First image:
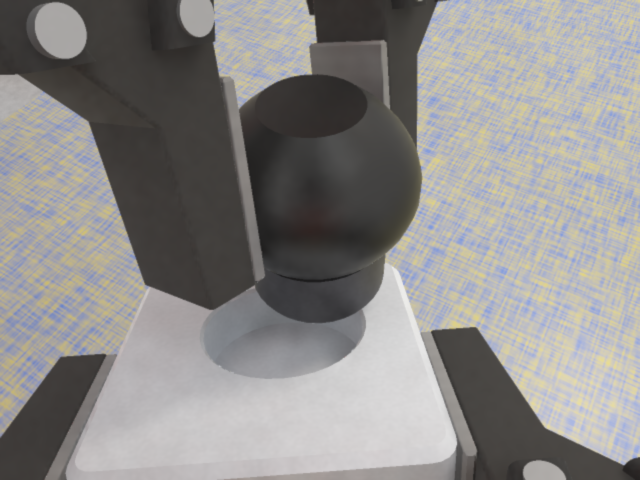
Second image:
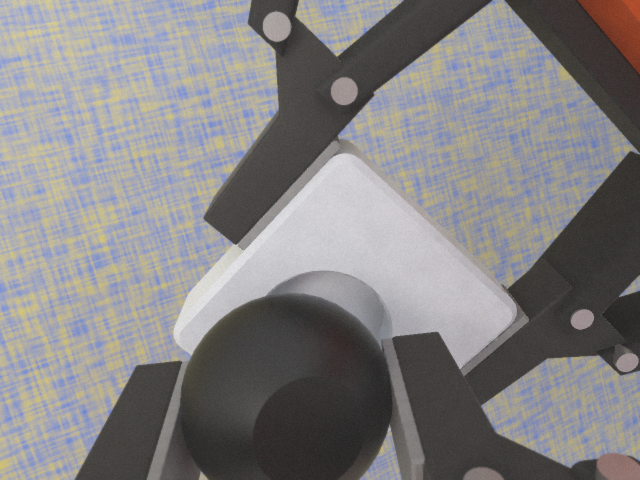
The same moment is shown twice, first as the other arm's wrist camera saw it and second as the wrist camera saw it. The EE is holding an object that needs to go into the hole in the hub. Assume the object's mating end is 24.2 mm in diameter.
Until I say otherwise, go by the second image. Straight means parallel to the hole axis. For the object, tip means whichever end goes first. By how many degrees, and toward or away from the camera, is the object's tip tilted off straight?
17 degrees, away from the camera.
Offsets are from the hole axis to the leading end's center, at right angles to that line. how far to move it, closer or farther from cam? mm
closer, 2.9 mm
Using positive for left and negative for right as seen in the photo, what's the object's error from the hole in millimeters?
+11.4 mm
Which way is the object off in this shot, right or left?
It's off to the left.
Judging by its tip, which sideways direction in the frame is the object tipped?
Left
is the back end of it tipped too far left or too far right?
right
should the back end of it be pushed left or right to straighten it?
left
